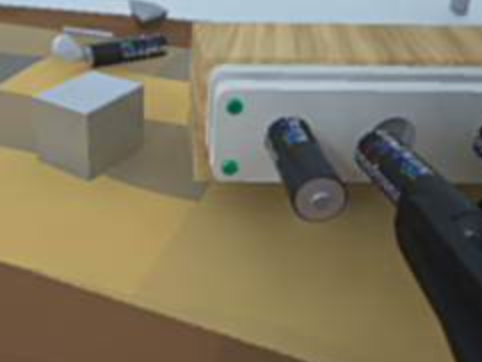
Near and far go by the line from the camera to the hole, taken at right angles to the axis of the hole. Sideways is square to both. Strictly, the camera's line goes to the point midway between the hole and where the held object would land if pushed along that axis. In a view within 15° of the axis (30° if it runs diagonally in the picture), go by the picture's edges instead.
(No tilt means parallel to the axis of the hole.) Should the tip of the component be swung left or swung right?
It should be swung right.

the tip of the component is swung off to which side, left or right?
left

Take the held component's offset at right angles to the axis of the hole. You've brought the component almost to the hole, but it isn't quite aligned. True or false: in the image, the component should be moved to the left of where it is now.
False

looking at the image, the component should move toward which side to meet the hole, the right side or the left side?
the right side

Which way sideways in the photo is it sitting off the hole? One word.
left

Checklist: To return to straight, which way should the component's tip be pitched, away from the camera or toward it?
The tip should be pitched 2.8° toward the camera.

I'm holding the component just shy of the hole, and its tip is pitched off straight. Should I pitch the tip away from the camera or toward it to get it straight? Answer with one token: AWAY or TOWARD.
TOWARD
